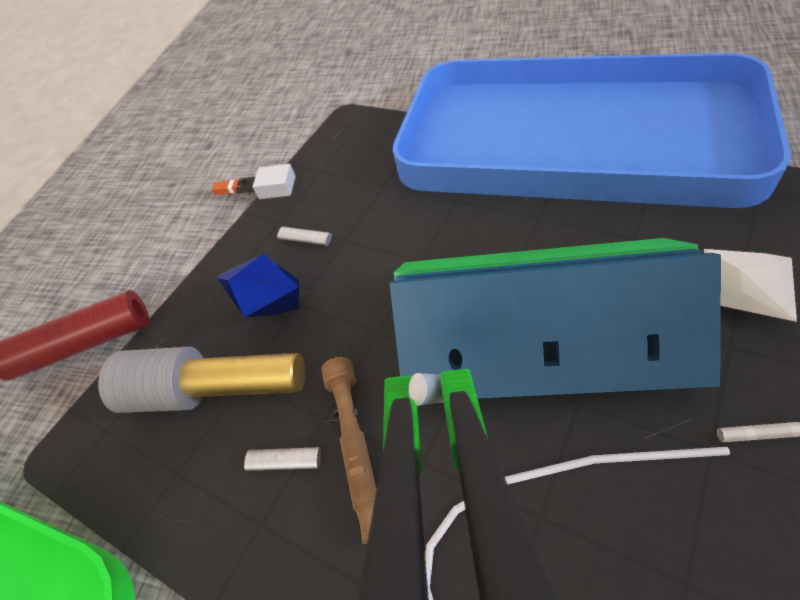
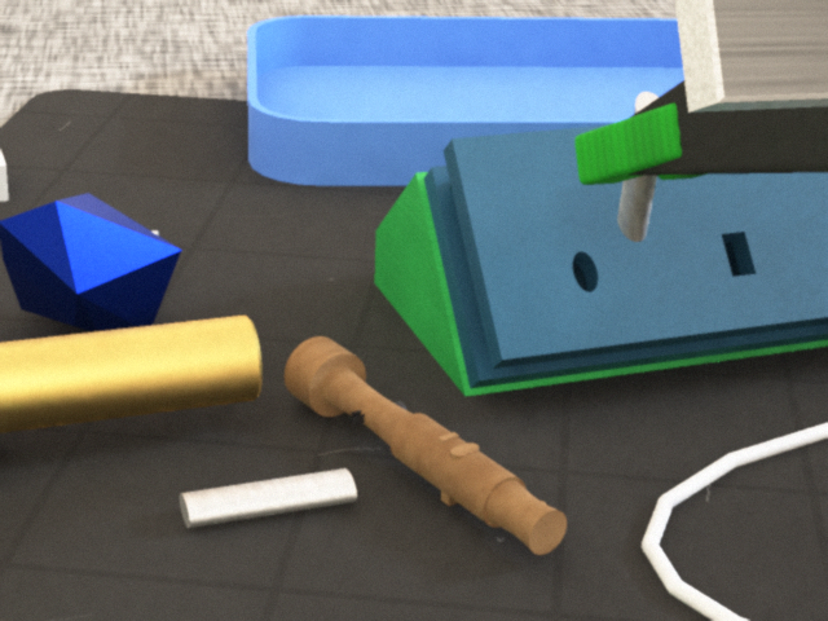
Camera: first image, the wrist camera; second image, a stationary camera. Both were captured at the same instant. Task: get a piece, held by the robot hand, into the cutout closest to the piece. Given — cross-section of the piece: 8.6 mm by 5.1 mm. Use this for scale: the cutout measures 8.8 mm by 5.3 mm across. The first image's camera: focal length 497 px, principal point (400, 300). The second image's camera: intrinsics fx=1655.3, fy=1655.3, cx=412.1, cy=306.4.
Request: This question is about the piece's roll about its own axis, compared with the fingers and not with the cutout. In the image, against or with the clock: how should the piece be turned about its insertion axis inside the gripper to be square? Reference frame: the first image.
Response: against the clock
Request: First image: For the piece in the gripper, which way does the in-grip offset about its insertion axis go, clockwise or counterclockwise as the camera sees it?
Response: clockwise
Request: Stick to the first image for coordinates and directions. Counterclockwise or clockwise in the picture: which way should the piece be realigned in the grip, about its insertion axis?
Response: counterclockwise
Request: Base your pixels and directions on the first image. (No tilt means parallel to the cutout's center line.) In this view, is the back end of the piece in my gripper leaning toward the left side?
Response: Yes
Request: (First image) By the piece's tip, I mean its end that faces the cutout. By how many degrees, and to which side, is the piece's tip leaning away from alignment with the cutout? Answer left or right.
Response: 14 degrees, right
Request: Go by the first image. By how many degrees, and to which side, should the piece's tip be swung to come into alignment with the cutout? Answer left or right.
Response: 14 degrees, left
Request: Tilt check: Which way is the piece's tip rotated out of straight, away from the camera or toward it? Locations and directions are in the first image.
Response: The tip is rotated 19° away from the camera.
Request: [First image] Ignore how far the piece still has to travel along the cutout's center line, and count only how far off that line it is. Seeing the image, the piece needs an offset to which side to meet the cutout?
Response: The right
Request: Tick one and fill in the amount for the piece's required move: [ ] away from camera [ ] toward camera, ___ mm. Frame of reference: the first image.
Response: Toward camera, 0.8 mm
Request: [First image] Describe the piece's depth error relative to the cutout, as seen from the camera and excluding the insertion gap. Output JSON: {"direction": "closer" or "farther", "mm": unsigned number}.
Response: {"direction": "farther", "mm": 0.8}
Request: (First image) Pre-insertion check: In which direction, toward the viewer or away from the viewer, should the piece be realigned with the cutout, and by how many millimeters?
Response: Toward the viewer, 0.8 mm
